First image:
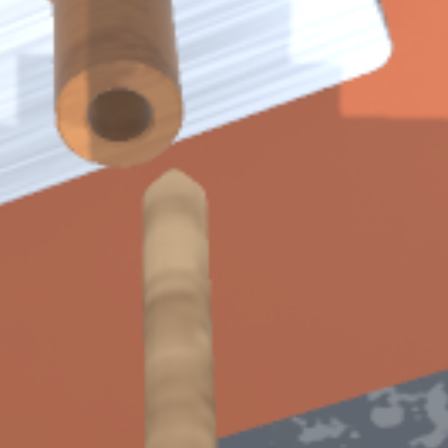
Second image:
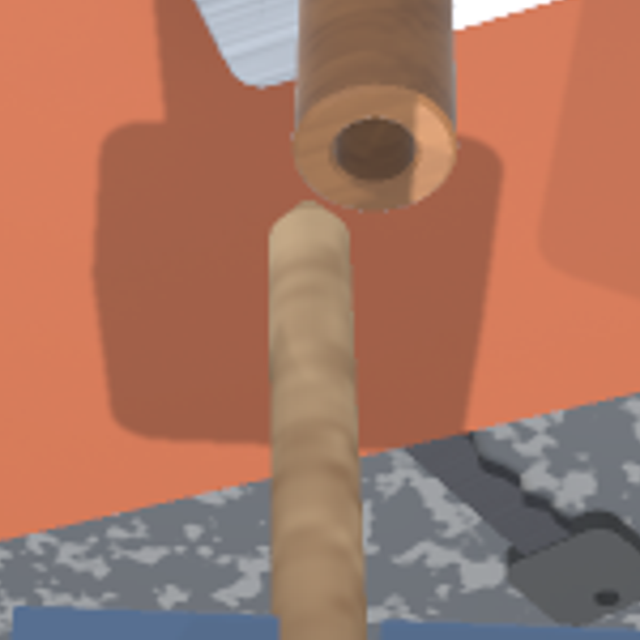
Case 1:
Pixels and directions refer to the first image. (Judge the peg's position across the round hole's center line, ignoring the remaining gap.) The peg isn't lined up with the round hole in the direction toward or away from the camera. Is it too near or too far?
Too far
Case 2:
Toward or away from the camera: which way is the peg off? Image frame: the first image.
Away from the camera
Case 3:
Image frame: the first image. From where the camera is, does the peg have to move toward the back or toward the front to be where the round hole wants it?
front
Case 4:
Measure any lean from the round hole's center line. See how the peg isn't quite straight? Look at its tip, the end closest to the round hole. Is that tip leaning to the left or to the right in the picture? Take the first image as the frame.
Right
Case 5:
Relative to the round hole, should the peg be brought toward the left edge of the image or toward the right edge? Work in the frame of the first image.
It should be brought toward the left edge.
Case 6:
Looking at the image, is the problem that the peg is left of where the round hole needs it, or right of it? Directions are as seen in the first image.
It's right of it.
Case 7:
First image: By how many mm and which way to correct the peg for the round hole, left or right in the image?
4.1 mm left
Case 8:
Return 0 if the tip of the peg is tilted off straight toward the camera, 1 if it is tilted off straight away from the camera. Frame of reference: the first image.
0
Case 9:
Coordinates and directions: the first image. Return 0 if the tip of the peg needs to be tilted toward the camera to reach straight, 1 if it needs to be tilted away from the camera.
1
